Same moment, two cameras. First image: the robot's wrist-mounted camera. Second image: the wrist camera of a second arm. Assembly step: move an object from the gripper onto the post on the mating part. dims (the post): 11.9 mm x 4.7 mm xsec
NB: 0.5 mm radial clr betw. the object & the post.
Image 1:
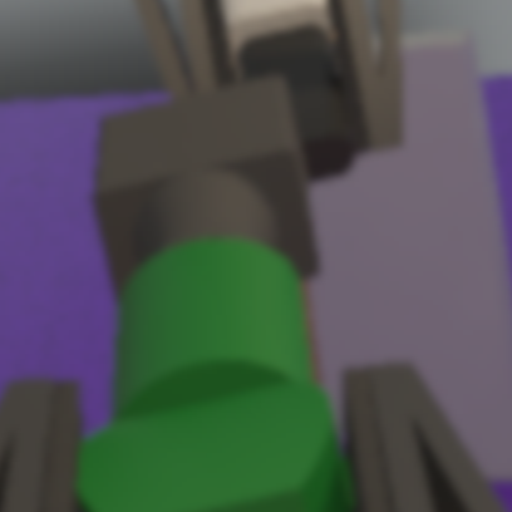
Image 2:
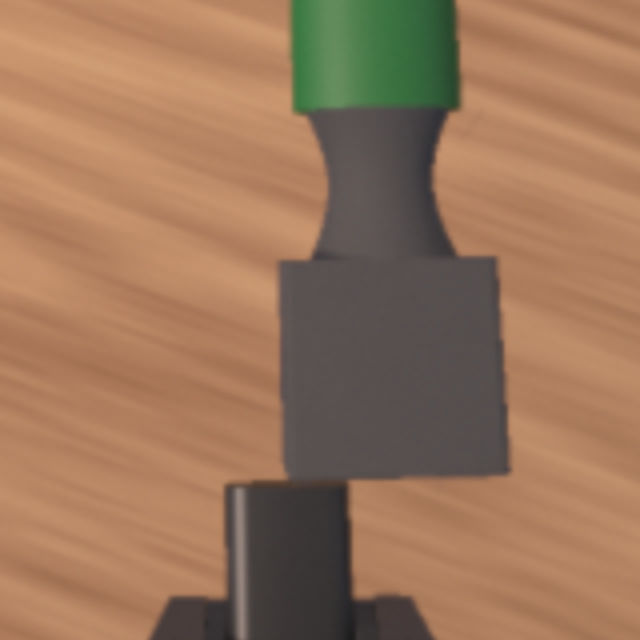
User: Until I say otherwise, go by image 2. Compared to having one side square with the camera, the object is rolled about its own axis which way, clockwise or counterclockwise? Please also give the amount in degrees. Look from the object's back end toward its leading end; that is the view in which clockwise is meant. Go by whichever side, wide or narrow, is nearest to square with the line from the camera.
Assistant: 5° counterclockwise
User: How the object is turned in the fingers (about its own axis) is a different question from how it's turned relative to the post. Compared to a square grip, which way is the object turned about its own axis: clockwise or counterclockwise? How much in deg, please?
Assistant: 11° counterclockwise
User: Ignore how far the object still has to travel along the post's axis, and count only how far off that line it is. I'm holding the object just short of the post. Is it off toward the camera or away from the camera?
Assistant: It's off toward the camera.
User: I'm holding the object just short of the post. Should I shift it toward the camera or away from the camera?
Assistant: I should shift it away from the camera.
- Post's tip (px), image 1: (301, 164)
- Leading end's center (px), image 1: (203, 152)
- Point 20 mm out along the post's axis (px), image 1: (314, 254)
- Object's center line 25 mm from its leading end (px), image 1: (207, 267)
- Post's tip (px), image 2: (286, 483)
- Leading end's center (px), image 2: (392, 469)
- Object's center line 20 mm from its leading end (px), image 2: (383, 243)
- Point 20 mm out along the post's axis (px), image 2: (281, 262)
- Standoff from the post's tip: 1.5 mm
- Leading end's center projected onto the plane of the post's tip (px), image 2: (393, 487)
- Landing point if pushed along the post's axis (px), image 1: (203, 146)
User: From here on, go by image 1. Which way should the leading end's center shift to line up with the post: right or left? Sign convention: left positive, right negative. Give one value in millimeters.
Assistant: -10.2
